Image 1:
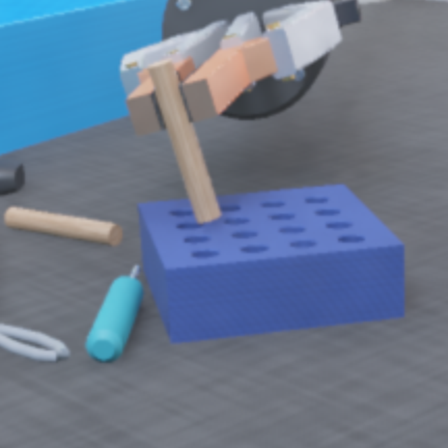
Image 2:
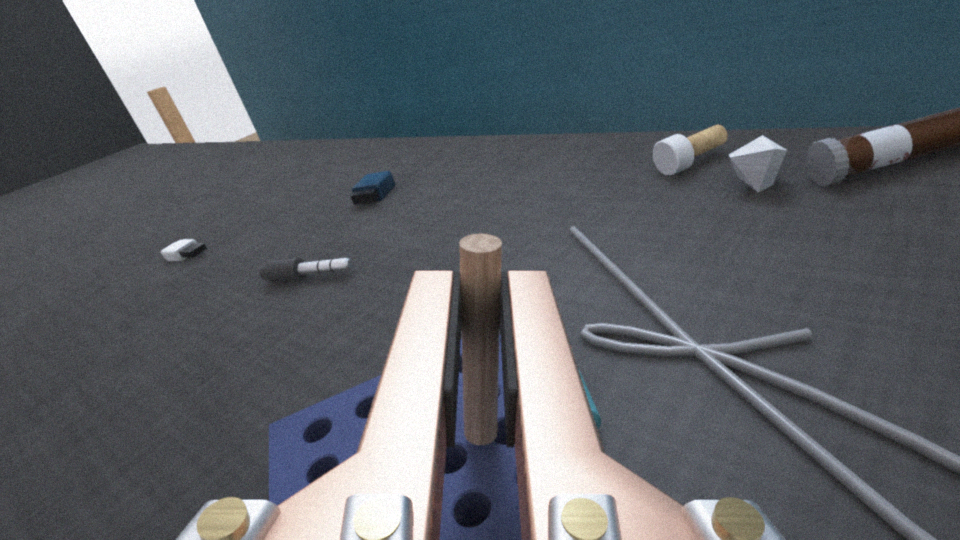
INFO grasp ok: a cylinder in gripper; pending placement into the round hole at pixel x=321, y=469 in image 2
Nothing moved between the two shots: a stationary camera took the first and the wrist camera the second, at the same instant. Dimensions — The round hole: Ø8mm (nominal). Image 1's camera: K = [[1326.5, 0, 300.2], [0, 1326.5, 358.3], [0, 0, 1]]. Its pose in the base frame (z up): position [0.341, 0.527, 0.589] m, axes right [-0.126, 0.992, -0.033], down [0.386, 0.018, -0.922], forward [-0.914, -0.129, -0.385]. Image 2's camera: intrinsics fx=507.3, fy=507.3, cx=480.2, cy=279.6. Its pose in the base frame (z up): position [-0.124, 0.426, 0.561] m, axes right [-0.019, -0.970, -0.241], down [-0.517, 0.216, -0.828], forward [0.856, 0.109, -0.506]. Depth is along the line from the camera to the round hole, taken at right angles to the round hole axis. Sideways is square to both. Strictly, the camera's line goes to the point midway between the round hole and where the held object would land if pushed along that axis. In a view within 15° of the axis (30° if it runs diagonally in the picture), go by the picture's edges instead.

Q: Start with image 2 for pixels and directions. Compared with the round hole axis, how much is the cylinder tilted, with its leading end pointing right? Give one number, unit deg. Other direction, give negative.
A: -12.7
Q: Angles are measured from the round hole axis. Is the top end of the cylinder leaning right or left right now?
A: Right
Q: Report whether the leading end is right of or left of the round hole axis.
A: Right
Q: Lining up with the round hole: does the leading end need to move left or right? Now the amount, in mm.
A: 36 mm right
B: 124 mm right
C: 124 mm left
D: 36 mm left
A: D
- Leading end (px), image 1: (208, 218)
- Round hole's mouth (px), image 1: (338, 224)
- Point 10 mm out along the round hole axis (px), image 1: (338, 192)
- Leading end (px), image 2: (480, 432)
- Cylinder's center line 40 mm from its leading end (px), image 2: (480, 283)
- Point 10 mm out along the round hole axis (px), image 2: (304, 441)
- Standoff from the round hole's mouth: 2 mm
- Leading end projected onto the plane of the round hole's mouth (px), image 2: (482, 437)
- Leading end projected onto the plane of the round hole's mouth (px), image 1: (209, 224)
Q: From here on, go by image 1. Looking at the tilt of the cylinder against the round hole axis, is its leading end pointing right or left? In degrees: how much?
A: Right, 13.9 degrees
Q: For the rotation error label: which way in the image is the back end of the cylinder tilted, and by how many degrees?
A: Left, 13.9°
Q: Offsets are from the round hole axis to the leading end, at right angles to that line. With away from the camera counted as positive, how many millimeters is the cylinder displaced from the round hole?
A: 6 mm
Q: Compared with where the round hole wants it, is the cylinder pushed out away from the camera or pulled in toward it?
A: Pushed out
